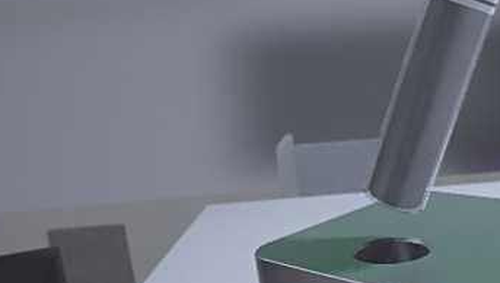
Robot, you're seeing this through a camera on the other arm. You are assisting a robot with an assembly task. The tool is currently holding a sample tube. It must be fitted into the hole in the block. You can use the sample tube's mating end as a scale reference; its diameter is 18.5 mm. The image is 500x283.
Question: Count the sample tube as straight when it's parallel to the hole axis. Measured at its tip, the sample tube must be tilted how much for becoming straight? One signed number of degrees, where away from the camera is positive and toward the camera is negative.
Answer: -6°

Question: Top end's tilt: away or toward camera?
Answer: toward

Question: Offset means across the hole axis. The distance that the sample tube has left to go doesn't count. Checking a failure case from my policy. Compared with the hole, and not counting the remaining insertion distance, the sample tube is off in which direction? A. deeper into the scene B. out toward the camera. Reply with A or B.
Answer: A

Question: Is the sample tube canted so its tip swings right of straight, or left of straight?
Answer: Left

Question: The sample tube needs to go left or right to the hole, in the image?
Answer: Left
